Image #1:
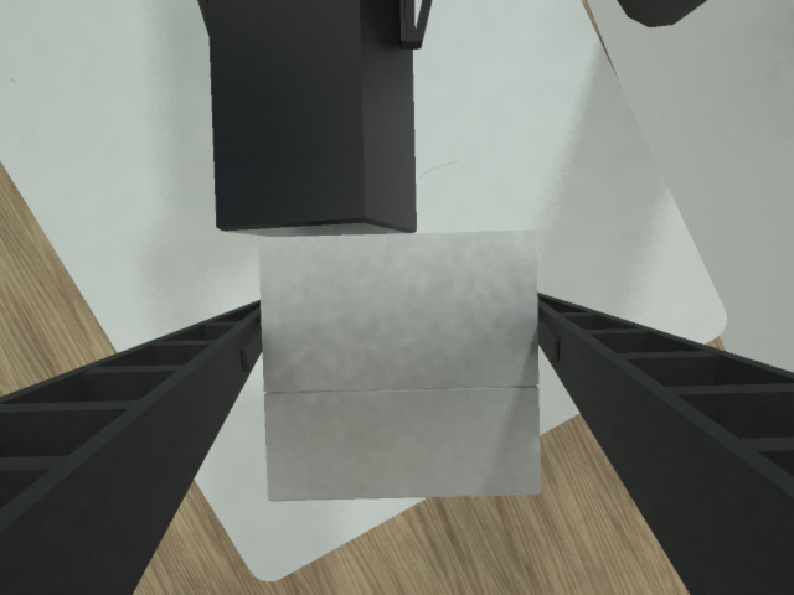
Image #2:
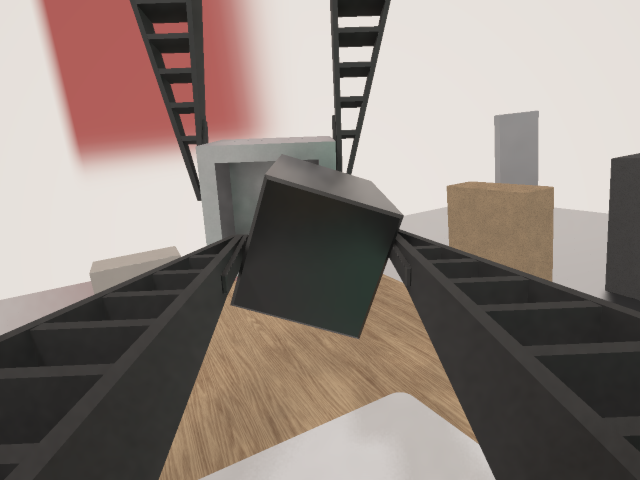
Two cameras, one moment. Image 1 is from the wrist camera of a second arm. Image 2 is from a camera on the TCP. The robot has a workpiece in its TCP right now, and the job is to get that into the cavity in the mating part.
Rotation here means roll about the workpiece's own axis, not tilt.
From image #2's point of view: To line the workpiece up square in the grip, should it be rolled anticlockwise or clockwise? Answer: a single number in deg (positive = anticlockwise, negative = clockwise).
18.8
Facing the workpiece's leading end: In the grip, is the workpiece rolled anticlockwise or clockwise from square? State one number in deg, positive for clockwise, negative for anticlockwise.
-18.8
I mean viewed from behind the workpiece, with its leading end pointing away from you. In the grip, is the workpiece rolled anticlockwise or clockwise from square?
clockwise
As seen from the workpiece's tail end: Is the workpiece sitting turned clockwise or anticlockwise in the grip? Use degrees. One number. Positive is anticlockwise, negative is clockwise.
-18.8
